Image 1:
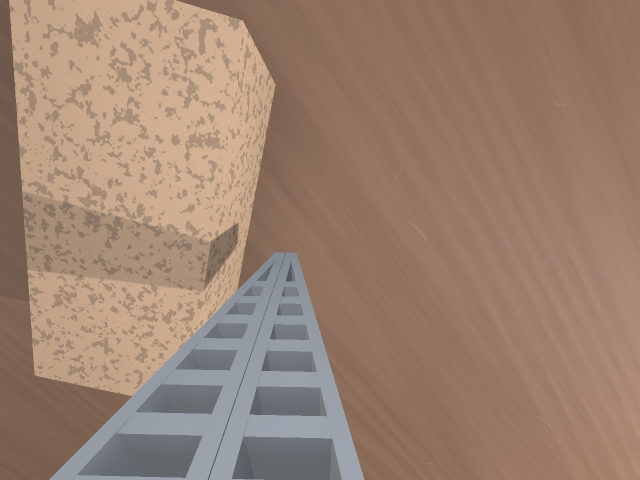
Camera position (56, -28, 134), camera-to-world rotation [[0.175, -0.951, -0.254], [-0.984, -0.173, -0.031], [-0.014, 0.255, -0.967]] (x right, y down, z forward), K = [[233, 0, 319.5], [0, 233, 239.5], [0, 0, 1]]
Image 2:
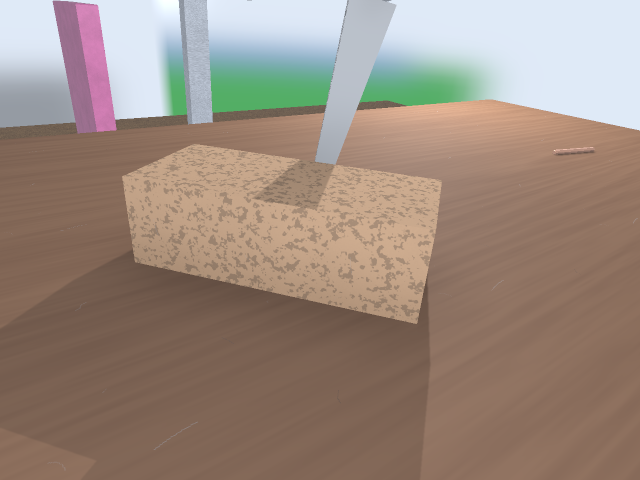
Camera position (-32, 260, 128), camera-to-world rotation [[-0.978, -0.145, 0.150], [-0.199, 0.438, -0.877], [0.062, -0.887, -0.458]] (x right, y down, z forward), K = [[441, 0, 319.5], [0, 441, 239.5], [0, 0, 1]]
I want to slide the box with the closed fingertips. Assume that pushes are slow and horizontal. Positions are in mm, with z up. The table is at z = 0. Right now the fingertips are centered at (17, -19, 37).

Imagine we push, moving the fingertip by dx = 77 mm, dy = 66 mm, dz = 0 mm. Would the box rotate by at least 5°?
Yes
